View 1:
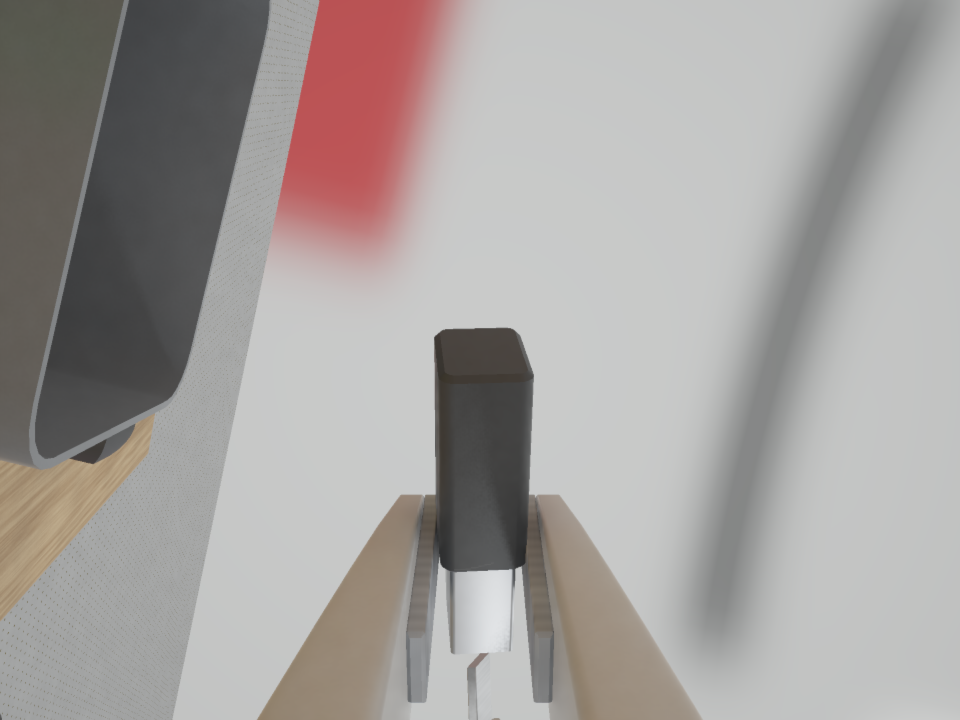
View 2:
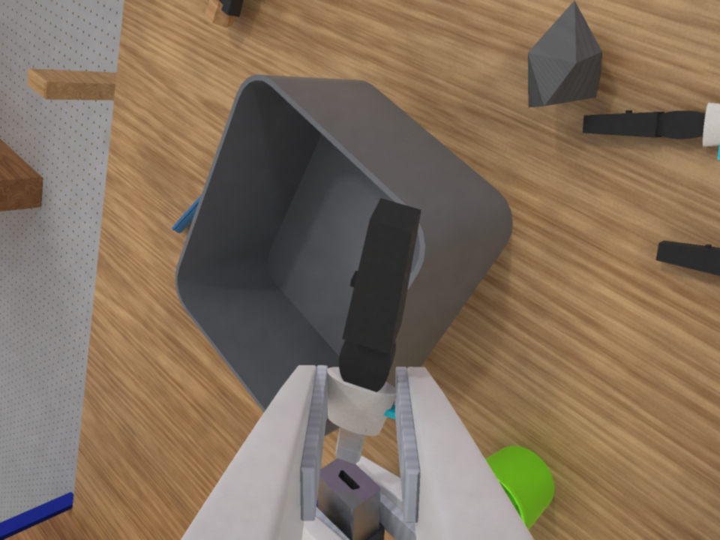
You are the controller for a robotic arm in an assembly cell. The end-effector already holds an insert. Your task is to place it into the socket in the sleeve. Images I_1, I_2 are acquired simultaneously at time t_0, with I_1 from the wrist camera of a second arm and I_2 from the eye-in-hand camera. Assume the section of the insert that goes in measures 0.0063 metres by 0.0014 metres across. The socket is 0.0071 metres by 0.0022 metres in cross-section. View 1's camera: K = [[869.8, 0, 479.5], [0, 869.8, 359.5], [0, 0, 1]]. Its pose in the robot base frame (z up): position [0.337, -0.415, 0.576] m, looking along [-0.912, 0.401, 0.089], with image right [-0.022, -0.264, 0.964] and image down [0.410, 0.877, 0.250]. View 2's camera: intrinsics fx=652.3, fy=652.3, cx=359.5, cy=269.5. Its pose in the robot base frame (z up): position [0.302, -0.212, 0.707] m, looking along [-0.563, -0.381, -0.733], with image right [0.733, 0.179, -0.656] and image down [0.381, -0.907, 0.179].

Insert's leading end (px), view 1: x=479, y=658
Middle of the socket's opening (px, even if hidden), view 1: x=478, y=620
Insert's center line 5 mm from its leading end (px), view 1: x=480, y=686
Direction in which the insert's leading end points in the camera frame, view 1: [-0.03, -0.97, -0.22]
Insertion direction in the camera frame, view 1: [0.01, -0.91, -0.41]
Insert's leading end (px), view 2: x=346, y=458
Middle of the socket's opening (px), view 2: x=348, y=480
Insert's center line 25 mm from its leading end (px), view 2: x=358, y=398
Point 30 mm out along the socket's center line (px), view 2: x=347, y=393
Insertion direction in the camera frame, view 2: [-0.01, 0.83, 0.55]
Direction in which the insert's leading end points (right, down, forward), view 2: [-0.12, 0.72, 0.68]
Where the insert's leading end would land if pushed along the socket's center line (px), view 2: x=346, y=480
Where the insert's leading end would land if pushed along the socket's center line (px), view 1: x=479, y=619
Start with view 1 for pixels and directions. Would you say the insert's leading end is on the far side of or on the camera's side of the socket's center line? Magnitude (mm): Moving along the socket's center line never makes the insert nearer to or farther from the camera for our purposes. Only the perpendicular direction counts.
0 mm
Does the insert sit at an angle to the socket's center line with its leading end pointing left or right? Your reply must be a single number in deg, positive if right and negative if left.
-3
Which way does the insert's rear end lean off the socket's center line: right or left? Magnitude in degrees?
3° right
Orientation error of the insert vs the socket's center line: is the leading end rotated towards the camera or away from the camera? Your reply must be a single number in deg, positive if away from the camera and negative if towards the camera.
11
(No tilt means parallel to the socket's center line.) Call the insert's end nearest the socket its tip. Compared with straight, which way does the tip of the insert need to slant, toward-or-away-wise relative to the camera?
Toward the camera
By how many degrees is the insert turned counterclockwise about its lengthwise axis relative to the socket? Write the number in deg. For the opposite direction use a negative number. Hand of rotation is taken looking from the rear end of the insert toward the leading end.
32
